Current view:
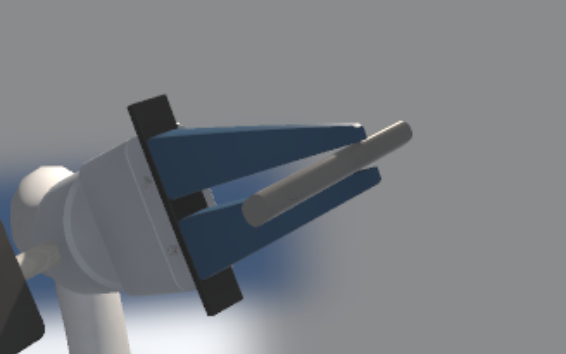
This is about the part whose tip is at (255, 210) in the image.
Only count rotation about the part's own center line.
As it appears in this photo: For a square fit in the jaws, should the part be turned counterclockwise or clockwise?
clockwise
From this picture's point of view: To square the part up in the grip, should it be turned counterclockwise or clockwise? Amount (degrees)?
clockwise, 16°
